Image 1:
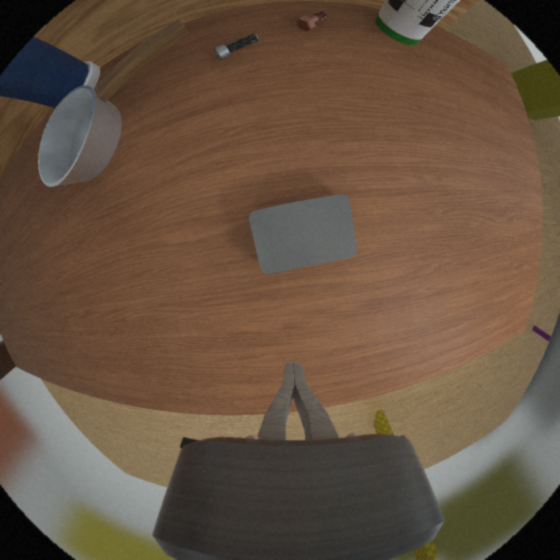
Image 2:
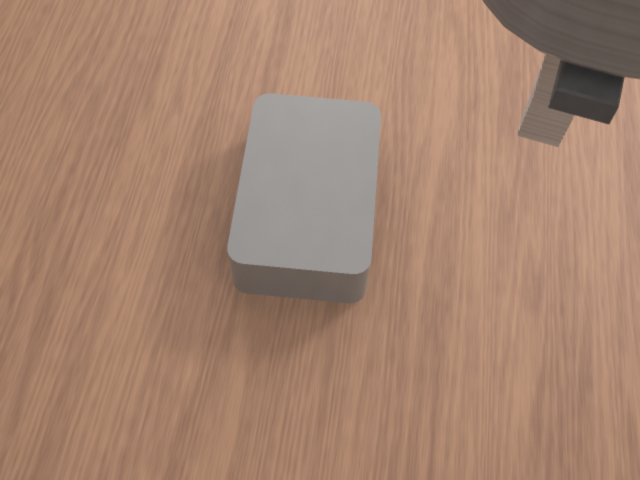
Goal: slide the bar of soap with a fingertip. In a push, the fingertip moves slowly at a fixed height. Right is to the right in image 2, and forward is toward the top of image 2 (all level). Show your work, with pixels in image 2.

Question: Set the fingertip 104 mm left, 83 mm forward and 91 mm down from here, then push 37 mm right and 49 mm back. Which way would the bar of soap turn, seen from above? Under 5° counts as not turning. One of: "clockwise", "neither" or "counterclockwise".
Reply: Center of mass: (308, 194)
Path: (227, 112) to (309, 205)
The line of the push goes through the center of mass.
The fingertip meets that side 48° from head-on, so it slides along it, and the force ends up left of the center of mass.
That turns it clockwise.
Answer: clockwise
